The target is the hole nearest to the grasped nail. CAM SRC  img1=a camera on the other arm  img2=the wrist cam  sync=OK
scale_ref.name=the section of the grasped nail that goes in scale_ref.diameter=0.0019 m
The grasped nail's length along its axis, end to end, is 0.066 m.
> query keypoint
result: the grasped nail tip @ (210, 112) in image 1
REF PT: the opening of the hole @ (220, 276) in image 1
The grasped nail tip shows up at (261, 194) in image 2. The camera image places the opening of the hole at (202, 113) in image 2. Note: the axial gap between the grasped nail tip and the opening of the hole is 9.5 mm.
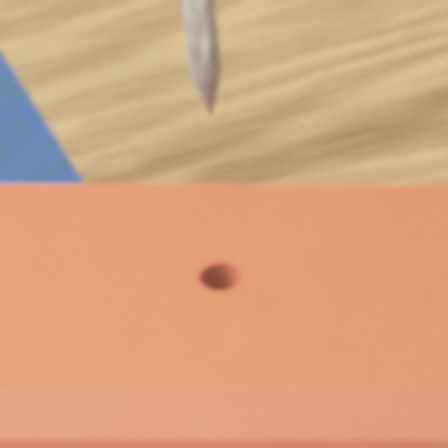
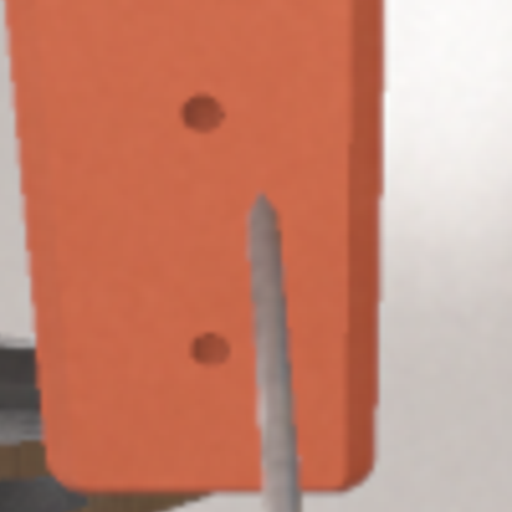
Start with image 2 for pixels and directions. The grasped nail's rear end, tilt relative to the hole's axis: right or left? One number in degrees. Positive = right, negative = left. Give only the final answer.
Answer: 3
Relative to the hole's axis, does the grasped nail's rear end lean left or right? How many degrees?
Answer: right, 3 deg
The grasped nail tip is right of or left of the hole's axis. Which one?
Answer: right
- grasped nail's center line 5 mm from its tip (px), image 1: (202, 36)
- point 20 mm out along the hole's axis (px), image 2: (192, 293)
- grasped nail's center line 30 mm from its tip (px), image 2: (283, 505)
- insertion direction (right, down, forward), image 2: [0.00, -0.70, 0.72]
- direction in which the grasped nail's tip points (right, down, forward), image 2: [-0.05, -0.70, 0.72]
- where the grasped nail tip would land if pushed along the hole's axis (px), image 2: (263, 113)
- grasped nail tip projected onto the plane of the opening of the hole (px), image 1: (224, 237)
